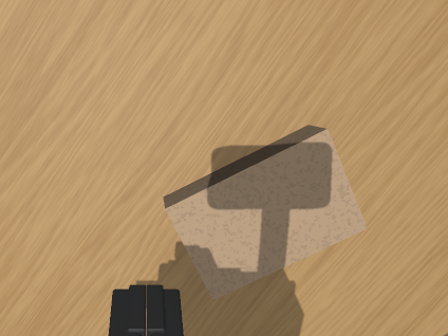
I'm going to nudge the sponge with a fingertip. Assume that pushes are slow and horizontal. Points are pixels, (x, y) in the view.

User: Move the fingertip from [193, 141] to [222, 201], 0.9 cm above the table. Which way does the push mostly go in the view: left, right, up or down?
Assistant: down

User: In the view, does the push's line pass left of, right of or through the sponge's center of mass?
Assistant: Left of it

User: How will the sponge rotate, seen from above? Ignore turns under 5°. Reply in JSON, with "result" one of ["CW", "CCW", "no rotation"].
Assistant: {"result": "CCW"}
